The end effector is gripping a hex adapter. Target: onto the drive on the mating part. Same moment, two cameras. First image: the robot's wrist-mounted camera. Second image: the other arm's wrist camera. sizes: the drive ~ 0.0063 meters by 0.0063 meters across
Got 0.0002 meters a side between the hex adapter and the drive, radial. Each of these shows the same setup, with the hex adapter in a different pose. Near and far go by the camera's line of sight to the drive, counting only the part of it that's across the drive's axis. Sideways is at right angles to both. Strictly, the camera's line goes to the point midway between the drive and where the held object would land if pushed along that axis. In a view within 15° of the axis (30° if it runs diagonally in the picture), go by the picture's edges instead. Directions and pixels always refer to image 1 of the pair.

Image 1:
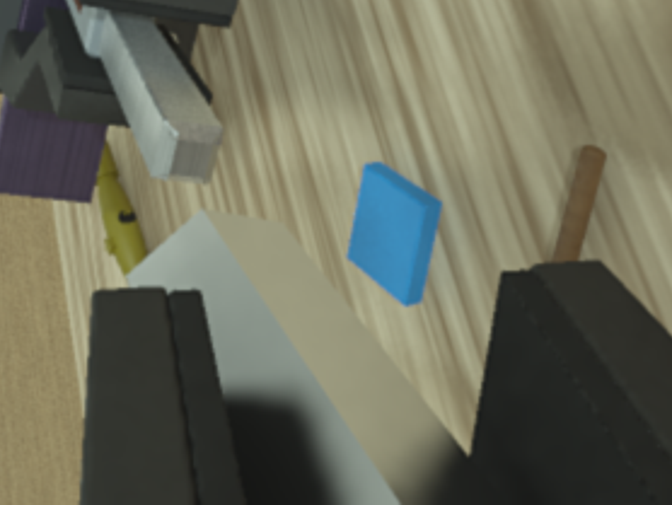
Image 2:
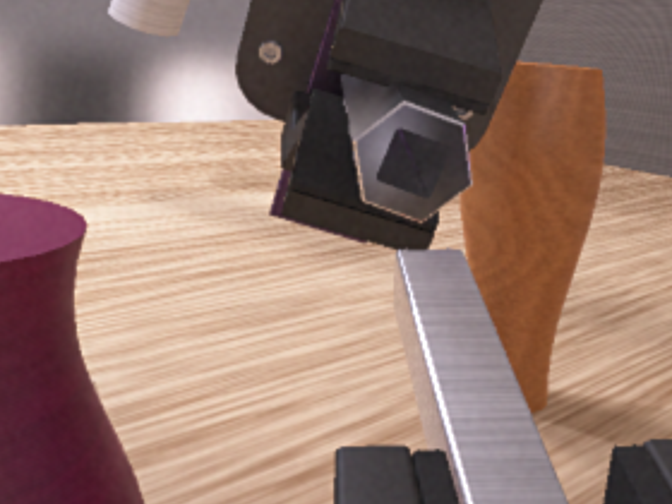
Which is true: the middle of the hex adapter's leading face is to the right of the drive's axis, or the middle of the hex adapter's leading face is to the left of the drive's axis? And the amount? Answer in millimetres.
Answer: Left, 3.4 mm
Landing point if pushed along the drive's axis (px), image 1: [158, 171]

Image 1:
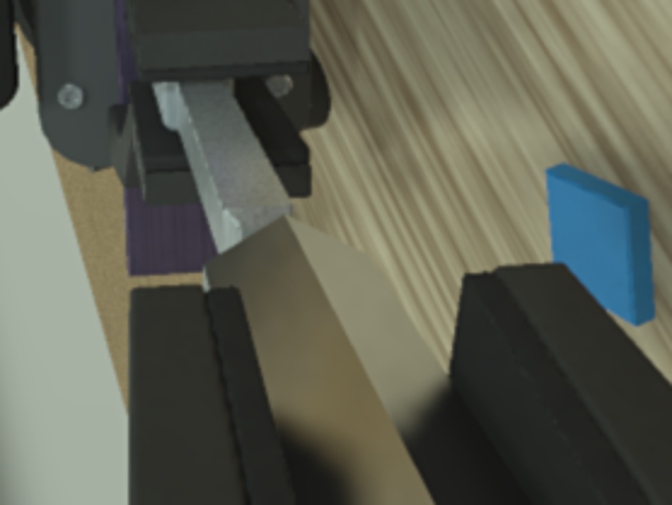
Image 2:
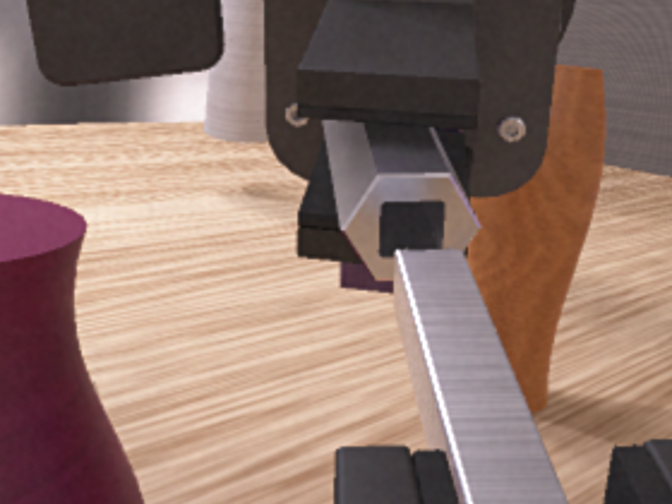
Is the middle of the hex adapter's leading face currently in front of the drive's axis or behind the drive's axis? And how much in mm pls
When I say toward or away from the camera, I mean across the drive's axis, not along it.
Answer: 0.0 mm
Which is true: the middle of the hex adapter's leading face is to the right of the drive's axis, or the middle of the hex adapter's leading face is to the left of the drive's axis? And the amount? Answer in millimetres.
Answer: 0.0 mm
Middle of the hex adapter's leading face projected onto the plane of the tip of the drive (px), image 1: [262, 248]

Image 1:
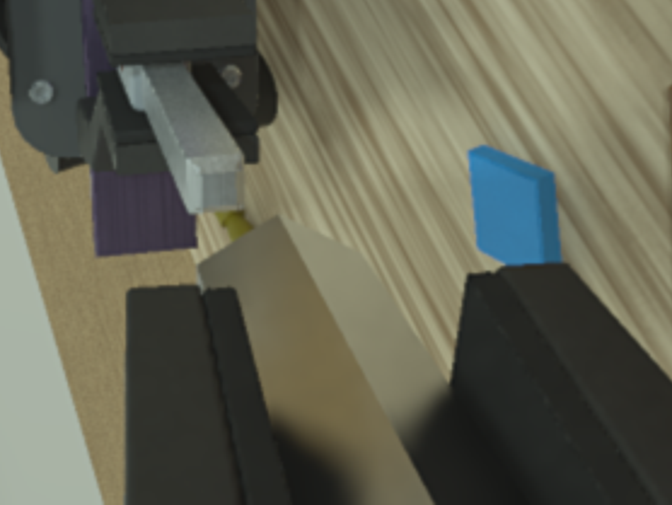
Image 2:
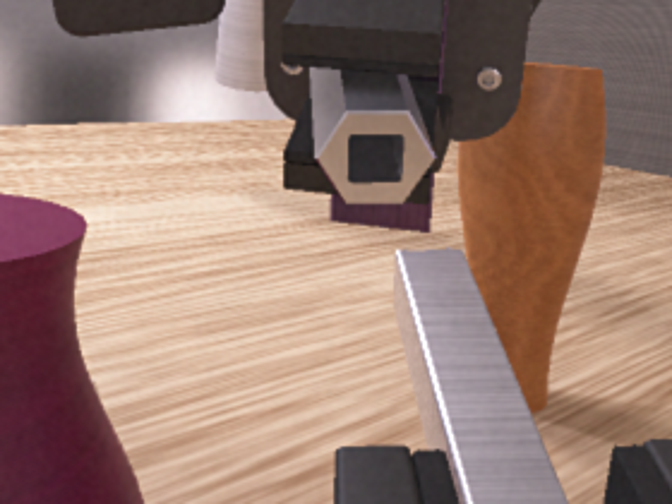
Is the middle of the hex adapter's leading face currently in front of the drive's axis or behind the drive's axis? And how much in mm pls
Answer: In front, 2.0 mm
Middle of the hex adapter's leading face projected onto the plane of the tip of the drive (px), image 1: [211, 173]

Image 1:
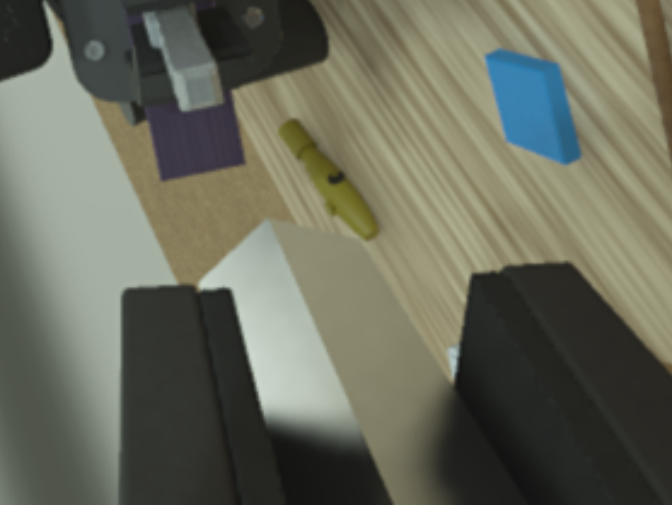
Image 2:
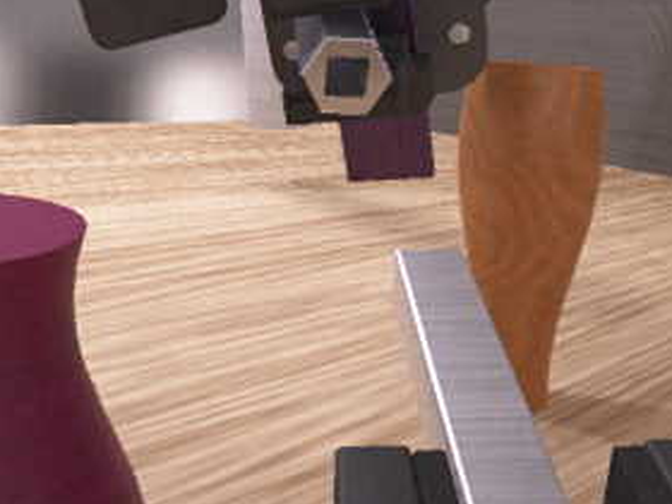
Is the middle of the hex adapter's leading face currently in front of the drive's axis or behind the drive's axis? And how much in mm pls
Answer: In front, 2.4 mm
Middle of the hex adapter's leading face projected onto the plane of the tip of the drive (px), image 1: [196, 74]

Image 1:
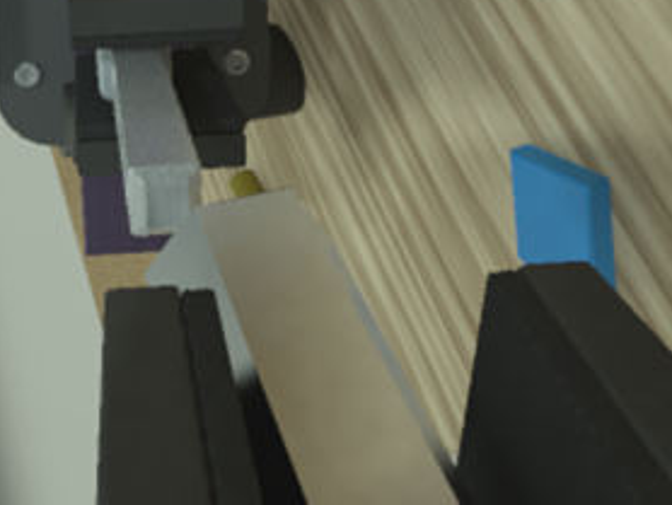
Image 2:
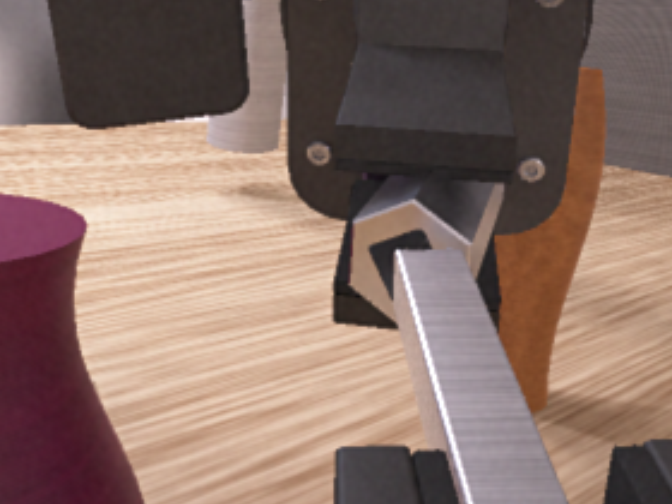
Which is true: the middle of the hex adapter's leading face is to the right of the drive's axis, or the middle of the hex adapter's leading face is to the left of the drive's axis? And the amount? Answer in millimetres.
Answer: Right, 4.3 mm
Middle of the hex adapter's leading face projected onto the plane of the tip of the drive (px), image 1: [219, 201]
